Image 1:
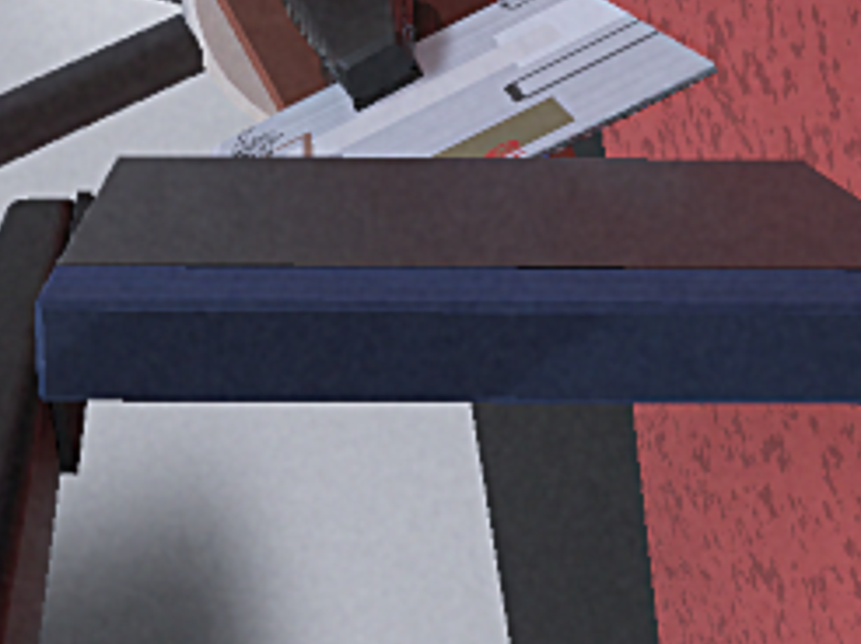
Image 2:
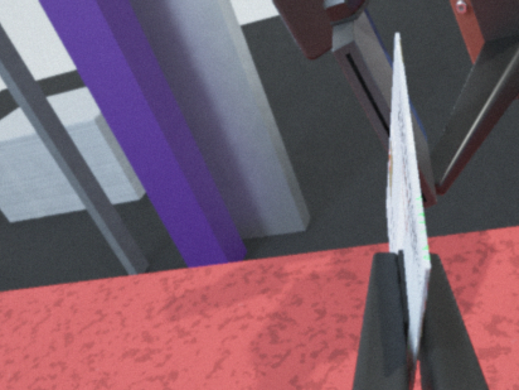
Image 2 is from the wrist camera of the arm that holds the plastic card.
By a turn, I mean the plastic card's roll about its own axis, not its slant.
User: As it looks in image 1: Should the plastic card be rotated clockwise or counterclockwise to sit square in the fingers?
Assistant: counterclockwise

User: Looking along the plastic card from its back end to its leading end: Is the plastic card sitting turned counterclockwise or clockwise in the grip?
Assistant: counterclockwise
